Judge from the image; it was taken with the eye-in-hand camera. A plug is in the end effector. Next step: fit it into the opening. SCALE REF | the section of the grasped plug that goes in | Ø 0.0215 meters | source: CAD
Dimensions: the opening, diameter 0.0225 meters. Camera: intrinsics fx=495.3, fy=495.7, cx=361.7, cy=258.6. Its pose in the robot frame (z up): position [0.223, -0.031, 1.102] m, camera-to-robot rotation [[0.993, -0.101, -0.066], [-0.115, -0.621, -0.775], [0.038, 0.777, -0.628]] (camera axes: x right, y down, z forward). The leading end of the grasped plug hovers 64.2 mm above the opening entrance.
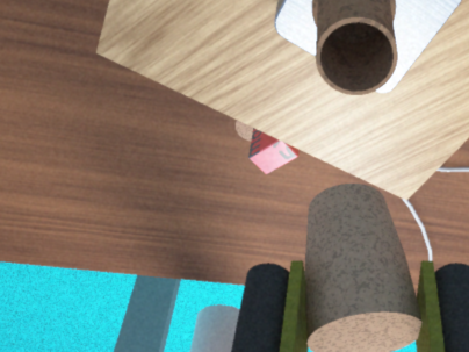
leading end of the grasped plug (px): [347, 208]
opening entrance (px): [356, 58]
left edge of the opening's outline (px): [320, 60]
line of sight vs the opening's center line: 29°
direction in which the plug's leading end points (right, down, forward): [-0.13, -0.85, 0.51]
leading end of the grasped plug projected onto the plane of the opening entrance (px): [343, 59]
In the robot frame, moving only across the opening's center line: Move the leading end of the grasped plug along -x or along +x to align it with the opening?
+x
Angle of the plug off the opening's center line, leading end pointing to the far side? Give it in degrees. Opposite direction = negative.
-8
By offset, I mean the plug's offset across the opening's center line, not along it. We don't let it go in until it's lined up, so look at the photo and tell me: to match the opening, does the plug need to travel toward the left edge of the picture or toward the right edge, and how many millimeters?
Toward the right edge, 4.2 mm
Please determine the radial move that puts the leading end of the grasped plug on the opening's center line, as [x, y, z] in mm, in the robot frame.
[4.2, -0.4, 0.0]
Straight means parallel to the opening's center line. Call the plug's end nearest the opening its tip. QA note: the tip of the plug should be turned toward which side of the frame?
Right
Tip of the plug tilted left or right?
Left
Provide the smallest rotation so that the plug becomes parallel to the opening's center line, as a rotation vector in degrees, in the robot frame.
[-9, -5, 0]
